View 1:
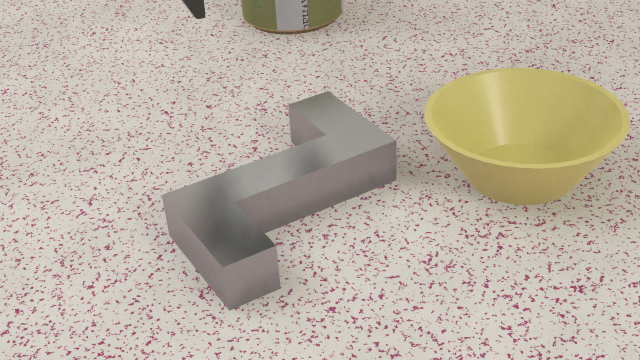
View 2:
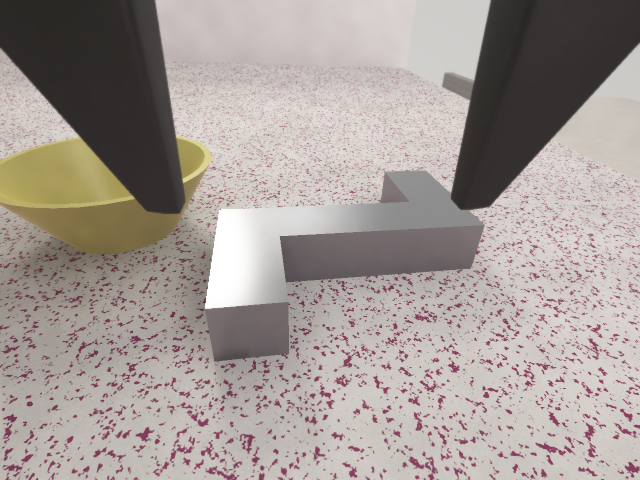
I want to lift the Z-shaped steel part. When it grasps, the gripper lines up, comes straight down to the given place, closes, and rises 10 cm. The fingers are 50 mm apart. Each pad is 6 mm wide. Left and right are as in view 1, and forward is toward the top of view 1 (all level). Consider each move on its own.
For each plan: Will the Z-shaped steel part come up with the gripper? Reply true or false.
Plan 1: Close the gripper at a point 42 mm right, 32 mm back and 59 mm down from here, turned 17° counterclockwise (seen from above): false
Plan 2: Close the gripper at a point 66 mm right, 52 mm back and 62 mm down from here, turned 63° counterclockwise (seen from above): false
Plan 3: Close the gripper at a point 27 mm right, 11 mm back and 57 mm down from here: false
